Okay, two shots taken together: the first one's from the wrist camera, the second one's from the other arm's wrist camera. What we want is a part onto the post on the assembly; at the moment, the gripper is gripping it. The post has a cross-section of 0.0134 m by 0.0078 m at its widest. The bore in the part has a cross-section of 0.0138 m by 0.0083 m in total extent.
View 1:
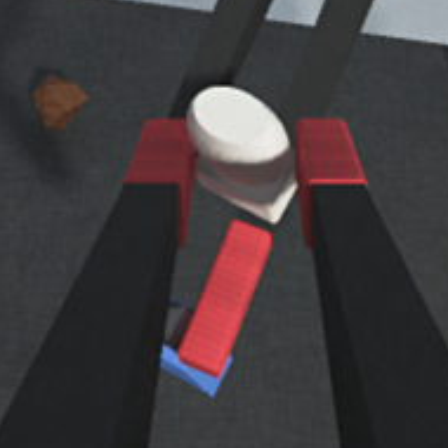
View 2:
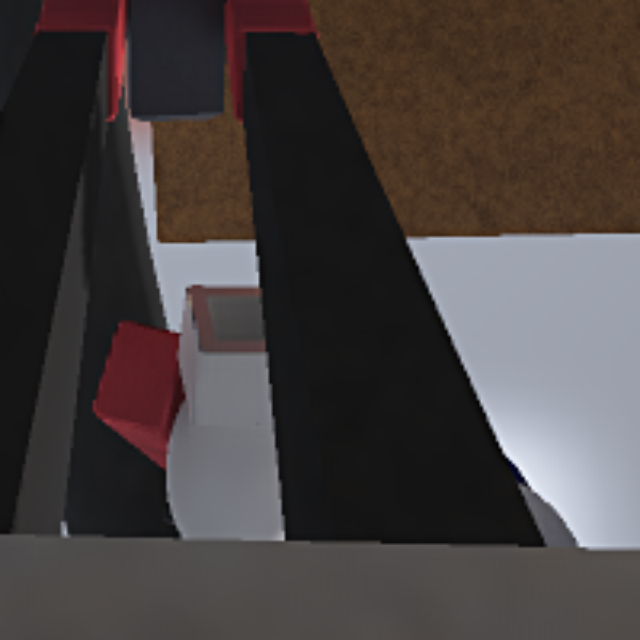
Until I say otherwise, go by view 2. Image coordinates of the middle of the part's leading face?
[265, 317]
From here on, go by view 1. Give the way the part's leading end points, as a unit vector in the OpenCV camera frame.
[0.12, 0.48, 0.87]
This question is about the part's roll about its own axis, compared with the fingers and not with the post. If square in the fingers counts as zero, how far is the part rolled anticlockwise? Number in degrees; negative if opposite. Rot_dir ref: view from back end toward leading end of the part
-30
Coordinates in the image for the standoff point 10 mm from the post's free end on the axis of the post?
[140, 298]
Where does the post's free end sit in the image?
[147, 306]
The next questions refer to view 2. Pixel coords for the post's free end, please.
[173, 113]
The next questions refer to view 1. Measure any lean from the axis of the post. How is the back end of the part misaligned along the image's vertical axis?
Tilted up
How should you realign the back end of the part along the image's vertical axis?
Tilt it down
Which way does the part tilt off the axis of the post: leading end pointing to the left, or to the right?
Right
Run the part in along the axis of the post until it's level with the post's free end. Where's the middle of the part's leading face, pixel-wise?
[253, 192]
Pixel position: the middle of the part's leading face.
[251, 177]
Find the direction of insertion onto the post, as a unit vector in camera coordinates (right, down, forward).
[0.04, 0.44, 0.90]
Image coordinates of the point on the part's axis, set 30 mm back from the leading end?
[232, 121]
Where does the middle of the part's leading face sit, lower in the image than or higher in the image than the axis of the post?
Higher
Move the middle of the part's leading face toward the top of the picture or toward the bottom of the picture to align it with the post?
Down
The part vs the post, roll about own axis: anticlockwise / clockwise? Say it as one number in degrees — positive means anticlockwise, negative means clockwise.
-1
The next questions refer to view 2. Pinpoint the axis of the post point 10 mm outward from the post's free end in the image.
[172, 174]
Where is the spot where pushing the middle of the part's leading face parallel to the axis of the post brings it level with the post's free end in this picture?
[268, 241]
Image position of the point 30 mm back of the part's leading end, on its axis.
[237, 513]
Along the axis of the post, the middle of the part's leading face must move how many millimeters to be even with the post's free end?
10.9 mm
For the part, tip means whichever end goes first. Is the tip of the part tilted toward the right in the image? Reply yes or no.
yes
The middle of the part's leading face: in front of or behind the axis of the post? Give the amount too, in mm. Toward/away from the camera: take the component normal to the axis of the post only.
In front, 30.0 mm
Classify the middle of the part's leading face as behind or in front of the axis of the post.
In front
